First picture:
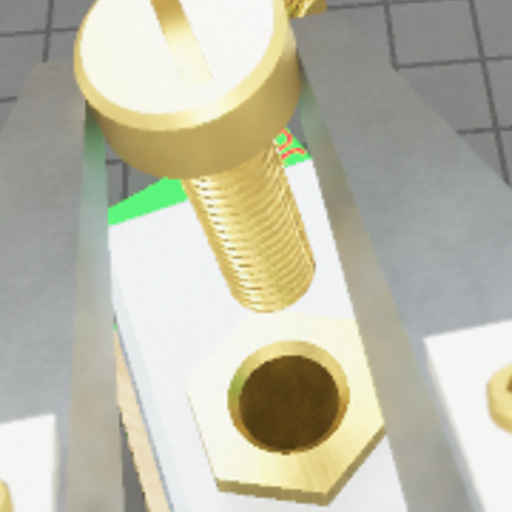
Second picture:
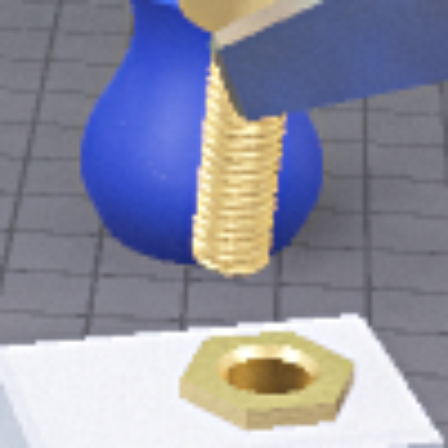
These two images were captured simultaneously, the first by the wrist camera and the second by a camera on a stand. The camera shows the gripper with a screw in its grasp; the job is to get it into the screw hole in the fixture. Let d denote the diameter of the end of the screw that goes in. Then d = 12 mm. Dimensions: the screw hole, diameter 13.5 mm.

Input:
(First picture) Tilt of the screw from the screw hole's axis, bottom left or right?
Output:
Right

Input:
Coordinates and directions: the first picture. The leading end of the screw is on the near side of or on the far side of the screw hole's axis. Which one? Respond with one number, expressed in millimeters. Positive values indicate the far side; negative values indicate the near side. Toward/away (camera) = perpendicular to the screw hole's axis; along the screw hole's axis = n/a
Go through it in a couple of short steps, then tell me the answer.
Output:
The first picture: bottom at [271, 271], screw hole at [288, 395]
The second picture: bottom at [230, 255], screw hole at [268, 369]
Let g be the gap along the axis, d the offset away from the first picture's camera, and s the offset to the right in the first picture
s ≈ -0.1 mm
In the first picture it looks 14.9 mm out along the axis: 0.5 g + 0.87 d = 14.9
In the second picture it looks 16.8 mm out along the axis: 0.89 g - 0.03 d + 0.46 s = 16.8
Solving: g = 19.1 mm, d = 6.1 mm
Answer: +6.1

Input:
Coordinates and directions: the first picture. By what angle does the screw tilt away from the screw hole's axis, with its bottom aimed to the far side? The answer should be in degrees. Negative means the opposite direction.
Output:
+5

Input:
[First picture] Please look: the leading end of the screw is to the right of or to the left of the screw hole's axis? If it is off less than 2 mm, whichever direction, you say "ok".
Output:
ok
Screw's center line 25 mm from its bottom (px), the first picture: [230, 166]
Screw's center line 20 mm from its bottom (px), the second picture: [243, 138]
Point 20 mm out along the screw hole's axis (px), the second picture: [271, 250]
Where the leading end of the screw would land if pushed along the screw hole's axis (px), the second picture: [229, 369]
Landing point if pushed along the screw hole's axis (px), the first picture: [282, 353]

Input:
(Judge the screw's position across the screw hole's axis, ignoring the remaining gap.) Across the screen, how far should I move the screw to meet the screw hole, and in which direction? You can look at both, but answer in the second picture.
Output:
6.1 mm to the right

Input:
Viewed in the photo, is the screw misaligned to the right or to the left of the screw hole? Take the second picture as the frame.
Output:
Left
